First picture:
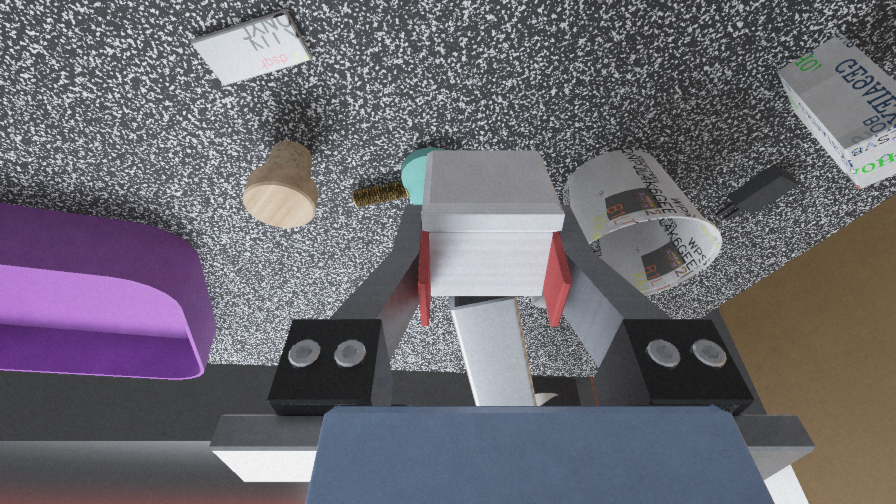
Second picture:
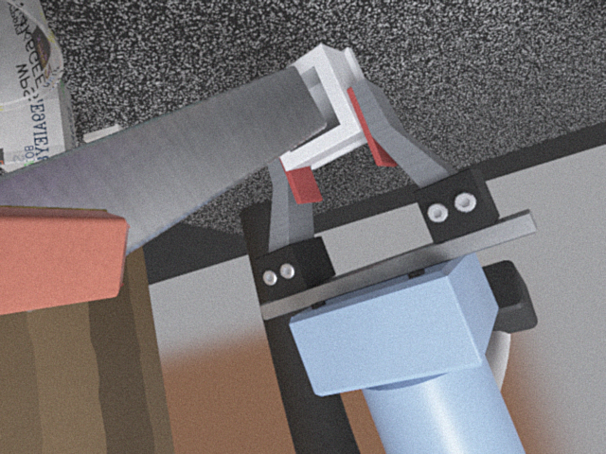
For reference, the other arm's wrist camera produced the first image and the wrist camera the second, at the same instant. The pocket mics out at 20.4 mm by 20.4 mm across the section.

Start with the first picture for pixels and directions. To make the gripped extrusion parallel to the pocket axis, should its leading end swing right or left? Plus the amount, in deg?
right, 14.2 degrees
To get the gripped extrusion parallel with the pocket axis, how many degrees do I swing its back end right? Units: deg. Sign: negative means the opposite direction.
-14.2
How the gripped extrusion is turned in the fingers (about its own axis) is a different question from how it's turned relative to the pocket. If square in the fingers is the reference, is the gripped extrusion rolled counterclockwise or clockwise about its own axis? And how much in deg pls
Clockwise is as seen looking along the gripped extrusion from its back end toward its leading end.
counterclockwise, 28.5 degrees
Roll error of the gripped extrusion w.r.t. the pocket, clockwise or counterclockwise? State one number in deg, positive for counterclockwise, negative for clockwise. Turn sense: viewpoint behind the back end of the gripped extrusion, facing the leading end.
-1.2
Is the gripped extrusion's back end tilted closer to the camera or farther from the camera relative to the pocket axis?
closer
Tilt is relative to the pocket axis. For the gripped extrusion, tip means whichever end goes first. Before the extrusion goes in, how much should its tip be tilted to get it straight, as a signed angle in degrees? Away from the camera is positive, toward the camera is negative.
-10.3°
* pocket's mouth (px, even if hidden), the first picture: [482, 262]
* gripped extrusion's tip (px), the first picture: [480, 287]
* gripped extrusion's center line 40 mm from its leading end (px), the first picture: [502, 383]
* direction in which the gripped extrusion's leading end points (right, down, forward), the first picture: [-0.23, -0.88, -0.42]
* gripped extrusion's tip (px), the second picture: [288, 110]
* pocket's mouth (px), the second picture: [301, 110]
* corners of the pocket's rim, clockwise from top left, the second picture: [265, 98], [314, 65], [340, 124], [290, 152]
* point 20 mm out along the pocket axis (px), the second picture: [271, 109]
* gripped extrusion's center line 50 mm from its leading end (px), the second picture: [166, 172]
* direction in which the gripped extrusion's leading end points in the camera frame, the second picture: [0.51, -0.48, 0.72]
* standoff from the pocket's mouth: 9.9 mm
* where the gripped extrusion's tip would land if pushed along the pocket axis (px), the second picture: [302, 110]
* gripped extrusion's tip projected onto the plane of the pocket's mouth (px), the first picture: [482, 262]
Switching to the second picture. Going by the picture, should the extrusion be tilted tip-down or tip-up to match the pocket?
tip-down
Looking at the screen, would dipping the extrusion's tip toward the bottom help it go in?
Yes
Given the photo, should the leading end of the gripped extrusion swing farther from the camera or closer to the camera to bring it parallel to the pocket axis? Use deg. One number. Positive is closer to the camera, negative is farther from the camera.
-5.8
